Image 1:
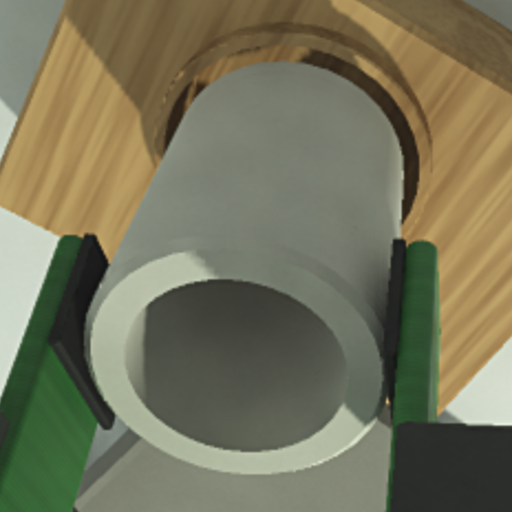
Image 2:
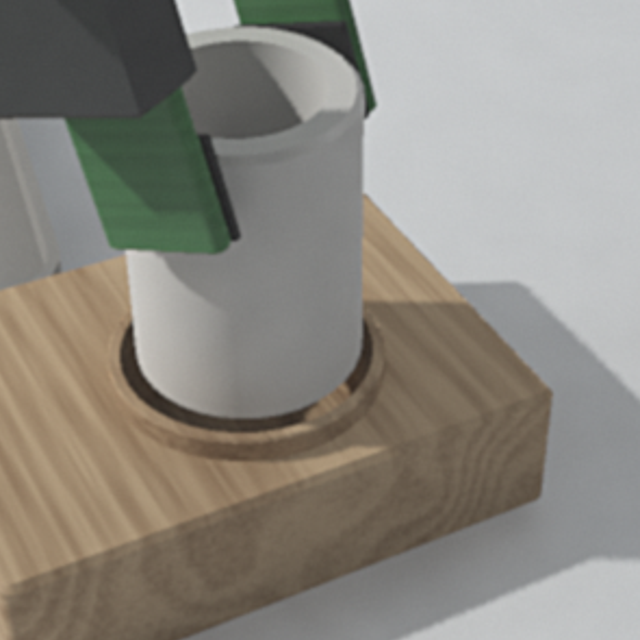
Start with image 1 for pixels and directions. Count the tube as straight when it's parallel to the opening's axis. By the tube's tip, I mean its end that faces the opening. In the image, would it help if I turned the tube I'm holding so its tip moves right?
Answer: Yes
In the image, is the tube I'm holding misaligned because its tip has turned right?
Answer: No
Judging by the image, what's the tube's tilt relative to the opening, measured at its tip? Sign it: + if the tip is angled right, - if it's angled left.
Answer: -2°
